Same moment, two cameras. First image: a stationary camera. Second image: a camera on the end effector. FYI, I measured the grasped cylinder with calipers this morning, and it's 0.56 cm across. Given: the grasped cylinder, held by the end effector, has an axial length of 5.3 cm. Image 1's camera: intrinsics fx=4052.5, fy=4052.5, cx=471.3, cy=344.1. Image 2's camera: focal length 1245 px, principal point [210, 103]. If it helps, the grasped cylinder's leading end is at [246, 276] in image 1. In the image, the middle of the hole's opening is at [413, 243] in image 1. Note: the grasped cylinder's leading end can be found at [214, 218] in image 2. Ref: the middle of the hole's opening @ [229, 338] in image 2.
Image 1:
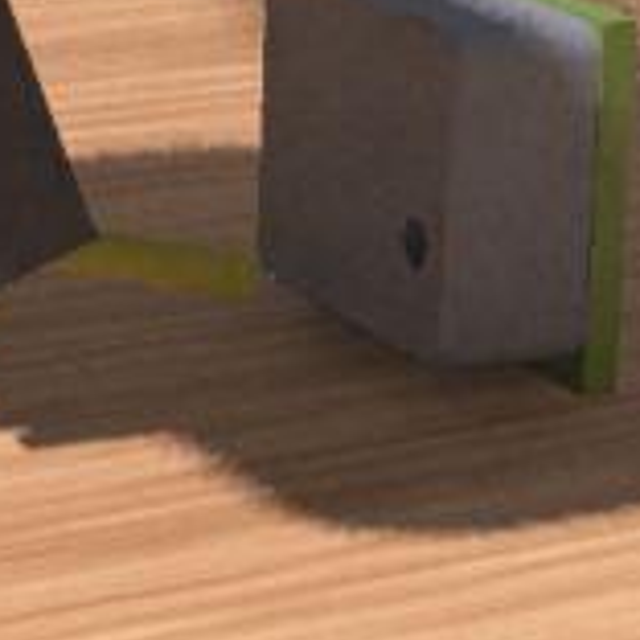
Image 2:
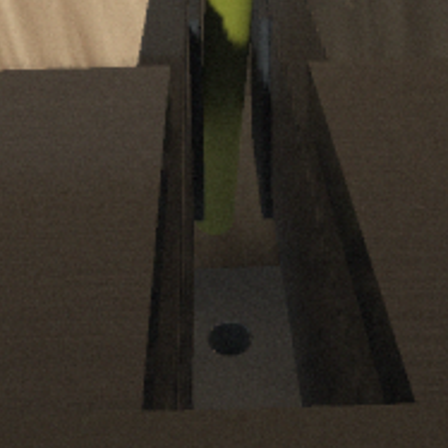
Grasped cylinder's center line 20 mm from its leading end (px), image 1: [102, 253]
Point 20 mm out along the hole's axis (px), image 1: [274, 256]
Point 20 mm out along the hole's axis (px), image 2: [228, 249]
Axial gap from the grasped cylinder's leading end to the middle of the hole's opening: 25 mm
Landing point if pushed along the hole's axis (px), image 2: [217, 330]
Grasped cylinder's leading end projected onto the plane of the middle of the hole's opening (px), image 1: [420, 259]
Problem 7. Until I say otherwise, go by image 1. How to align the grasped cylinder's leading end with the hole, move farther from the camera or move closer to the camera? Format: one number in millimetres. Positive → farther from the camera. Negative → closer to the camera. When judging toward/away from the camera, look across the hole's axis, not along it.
1
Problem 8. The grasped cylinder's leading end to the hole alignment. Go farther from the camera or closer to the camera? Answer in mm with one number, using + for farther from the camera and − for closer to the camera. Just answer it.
1
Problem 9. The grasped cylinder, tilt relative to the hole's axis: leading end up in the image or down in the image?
Down
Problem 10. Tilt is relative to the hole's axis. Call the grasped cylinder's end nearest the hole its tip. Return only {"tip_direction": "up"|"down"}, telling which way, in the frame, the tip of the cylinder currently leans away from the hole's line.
{"tip_direction": "down"}
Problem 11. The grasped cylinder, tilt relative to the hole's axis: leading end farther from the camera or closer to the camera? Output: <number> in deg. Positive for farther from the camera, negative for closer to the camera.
0.9
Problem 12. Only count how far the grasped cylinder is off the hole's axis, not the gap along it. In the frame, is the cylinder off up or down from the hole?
down
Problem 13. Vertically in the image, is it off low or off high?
Low
